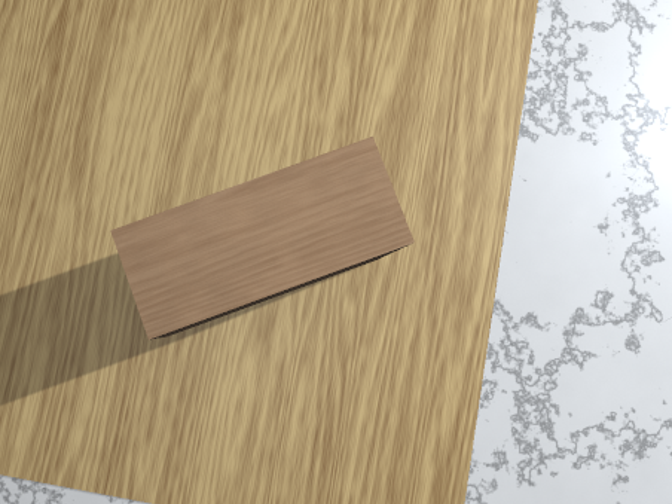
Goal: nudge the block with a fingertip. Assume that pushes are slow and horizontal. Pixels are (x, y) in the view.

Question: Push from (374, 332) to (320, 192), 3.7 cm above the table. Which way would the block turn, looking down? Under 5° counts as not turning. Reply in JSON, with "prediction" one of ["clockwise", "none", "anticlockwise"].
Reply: {"prediction": "anticlockwise"}

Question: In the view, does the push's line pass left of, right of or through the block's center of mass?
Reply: Right of it

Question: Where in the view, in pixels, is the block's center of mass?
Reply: (259, 247)

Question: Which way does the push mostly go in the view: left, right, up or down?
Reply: up
